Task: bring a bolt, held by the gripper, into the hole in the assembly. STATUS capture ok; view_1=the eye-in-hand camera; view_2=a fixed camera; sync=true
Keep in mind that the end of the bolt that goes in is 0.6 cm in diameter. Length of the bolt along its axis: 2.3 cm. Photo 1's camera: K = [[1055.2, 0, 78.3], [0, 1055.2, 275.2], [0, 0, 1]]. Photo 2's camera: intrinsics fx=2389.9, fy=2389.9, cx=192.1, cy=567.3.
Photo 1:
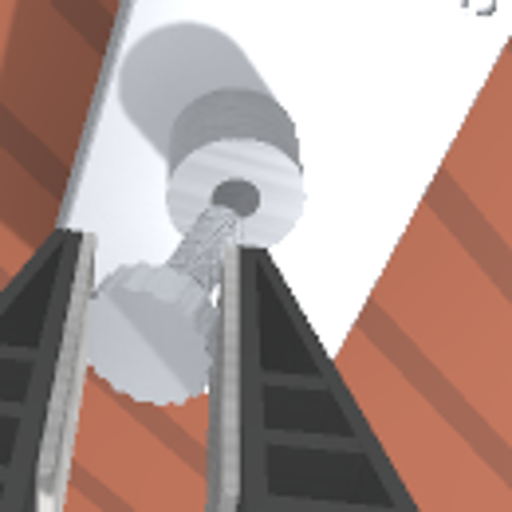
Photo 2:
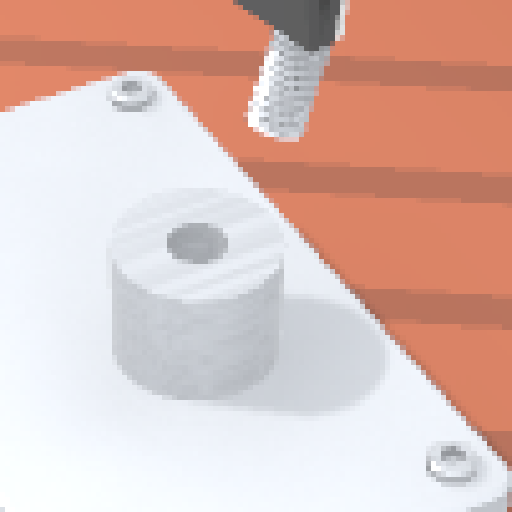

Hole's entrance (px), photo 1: [235, 199]
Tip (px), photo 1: [222, 227]
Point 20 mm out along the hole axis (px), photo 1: [240, 293]
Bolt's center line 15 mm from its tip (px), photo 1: [173, 301]
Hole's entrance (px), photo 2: [197, 242]
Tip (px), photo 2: [274, 126]
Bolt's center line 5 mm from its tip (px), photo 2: [289, 79]
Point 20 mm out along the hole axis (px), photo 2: [201, 85]
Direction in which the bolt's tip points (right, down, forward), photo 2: [-0.27, 0.80, 0.53]
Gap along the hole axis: 17.9 mm
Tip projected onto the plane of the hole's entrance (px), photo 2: [267, 267]
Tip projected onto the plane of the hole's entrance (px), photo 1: [219, 148]
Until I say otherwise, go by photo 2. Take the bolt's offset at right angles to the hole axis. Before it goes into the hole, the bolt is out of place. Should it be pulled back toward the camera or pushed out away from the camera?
Pushed out
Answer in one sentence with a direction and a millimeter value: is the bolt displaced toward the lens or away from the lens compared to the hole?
It is displaced 3.5 mm toward the lens.
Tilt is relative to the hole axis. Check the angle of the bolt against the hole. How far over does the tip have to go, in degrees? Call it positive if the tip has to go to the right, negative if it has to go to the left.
+14°
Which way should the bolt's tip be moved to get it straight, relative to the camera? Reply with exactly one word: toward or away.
away
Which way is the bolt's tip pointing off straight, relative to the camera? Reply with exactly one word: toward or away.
toward
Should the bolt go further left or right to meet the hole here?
left
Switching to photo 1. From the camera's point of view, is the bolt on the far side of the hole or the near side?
The near side
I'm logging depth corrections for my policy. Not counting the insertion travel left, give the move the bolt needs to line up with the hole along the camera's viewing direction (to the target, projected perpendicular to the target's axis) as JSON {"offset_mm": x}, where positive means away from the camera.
{"offset_mm": 7.9}
